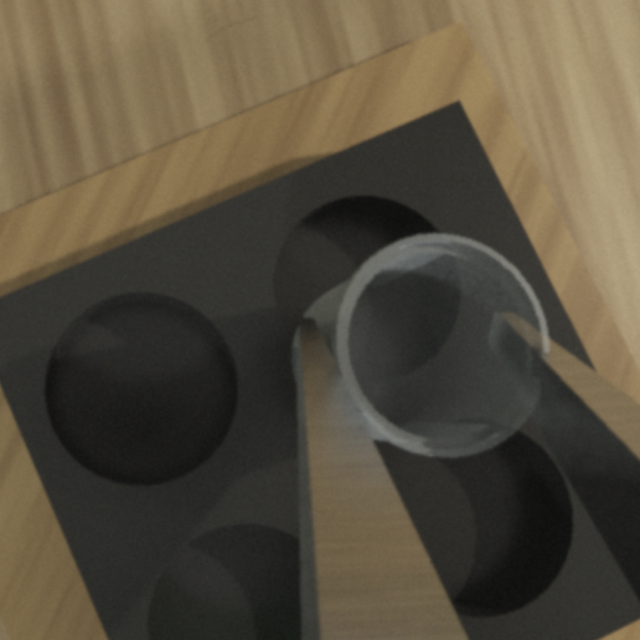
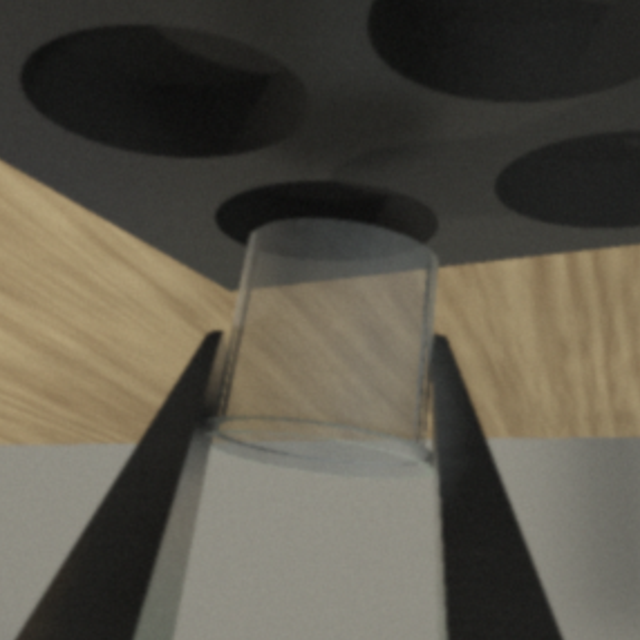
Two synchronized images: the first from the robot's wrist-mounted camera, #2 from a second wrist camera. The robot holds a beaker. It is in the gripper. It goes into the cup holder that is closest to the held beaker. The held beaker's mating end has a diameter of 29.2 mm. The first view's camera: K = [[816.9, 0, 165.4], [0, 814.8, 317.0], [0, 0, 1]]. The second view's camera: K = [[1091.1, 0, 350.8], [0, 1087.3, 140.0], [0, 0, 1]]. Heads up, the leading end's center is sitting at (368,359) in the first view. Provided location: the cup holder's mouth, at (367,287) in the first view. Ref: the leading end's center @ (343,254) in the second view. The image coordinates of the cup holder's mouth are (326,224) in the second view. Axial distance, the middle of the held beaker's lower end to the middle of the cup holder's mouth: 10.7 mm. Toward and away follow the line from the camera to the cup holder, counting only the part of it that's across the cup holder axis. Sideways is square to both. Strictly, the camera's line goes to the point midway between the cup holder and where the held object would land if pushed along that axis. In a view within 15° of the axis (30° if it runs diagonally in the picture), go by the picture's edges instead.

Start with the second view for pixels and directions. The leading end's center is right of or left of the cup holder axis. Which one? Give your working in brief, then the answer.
Leading end at (343,254), cup holder at (326,224)
Gap along the axis ≈ 10.7 mm
Pushed straight in, it lands at (345,190)
Its miss has a component of 17.7 px right
Scale that way ≈ 6.08 px/mm
Offset = 17.7 / 6.08 = 2.9 mm
Final answer: Right
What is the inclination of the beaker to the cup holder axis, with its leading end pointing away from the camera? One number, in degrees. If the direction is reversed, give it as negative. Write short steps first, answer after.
If it were straight, the beaker would be seen about 71° from end-on
It's seen about 71° from end-on
Its back end leans 71 - 71 = 0°
Final answer: 0
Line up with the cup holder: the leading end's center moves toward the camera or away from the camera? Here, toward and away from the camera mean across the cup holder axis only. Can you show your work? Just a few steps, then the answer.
The second view: leading end at (343,254), cup holder at (326,224)
The first view: leading end at (368,359), cup holder at (367,287)
Let g be the gap along the axis, d the offset away from the second view's camera, and s the offset to the right in the second view
s ≈ 2.9 mm
In the second view it looks 4.5 mm out along the axis: 0.93 g + 0.36 d = 4.5
In the first view it looks 11.7 mm across the axis (down is positive): -0.85 d - 0.52 s = 11.7
Solving: g = 10.9 mm, d = -15.5 mm
Final answer: Away
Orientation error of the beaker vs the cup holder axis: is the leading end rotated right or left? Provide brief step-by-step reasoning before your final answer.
Leading end at (343,254)
30 mm back along its center line: (316,452)
If it were straight, that would be at (337,453)
The difference has a component of 21.3 px left
At about 7.03 px/mm, that's 21.3 / 7.03 = 3.0 mm
Its back end leans asin(3.0 / 30) = 6° that way, so its leading end points right
Final answer: Right
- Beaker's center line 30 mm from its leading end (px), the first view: (442,343)
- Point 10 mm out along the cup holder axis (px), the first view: (381,278)
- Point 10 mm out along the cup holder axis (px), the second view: (324,280)
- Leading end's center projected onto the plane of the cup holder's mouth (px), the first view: (353,363)
